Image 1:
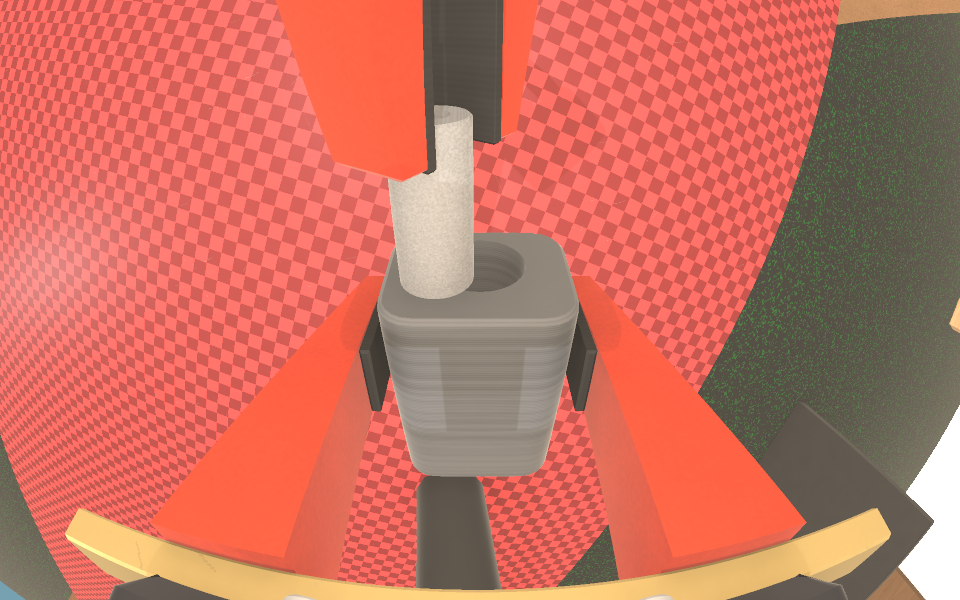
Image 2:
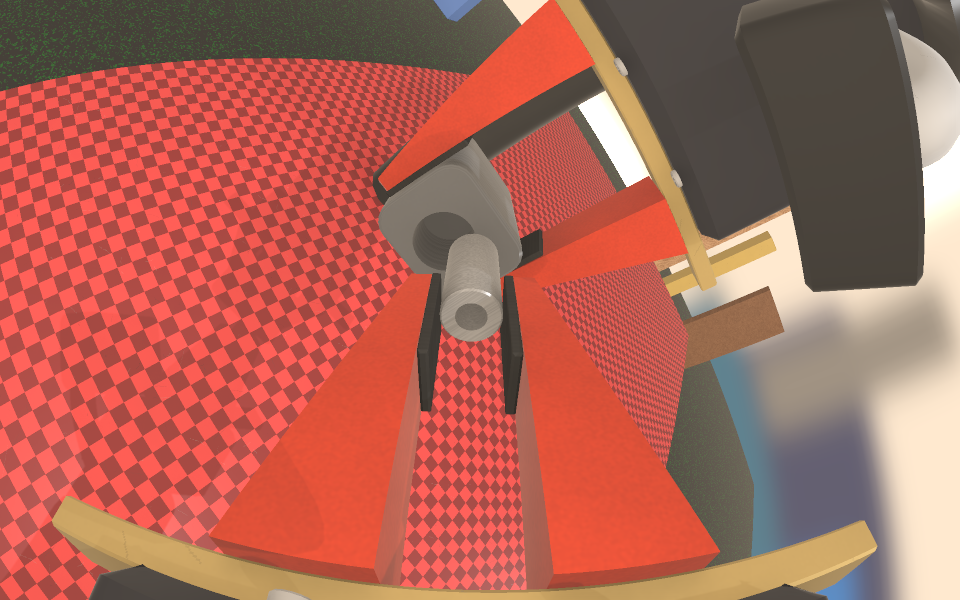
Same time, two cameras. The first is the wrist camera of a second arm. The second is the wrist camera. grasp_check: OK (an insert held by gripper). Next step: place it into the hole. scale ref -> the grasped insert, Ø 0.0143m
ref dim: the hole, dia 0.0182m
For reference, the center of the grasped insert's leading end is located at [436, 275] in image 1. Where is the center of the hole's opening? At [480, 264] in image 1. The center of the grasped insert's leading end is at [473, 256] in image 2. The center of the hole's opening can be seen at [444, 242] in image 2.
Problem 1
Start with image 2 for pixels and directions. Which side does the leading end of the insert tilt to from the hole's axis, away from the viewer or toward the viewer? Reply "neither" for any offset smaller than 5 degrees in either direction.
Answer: neither
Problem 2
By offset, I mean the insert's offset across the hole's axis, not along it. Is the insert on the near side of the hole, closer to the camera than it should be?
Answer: No
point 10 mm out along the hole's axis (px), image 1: [480, 219]
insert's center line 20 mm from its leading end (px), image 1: [430, 179]
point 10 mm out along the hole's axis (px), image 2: [441, 257]
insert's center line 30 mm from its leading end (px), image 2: [471, 314]
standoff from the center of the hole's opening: 0.1 mm
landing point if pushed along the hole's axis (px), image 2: [473, 256]
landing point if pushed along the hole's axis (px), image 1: [436, 276]
